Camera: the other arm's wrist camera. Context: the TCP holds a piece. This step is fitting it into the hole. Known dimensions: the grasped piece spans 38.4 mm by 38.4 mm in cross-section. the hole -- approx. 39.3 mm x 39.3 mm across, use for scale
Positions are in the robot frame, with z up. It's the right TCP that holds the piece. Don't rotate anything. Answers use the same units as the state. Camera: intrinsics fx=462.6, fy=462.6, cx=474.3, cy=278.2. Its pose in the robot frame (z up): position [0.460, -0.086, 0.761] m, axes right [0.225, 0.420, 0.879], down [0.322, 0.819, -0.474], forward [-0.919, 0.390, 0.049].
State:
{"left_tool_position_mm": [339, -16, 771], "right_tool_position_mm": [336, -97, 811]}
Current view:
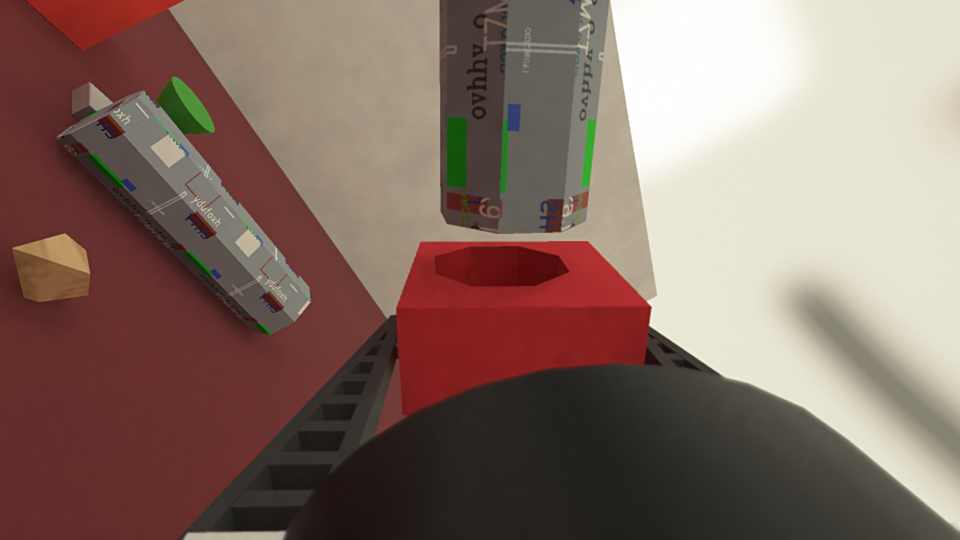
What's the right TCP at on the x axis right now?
336
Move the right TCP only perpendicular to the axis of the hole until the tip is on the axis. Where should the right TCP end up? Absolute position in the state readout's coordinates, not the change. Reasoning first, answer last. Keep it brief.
Now at [336, -97, 811]
Move by [-3, -1, -2]
x: 336 - 3 = 333
y: -97 - 1 = -98
z: 811 - 2 = 809
Final answer: [333, -98, 809]
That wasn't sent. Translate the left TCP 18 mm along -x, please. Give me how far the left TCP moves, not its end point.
[-18, 0, 0]
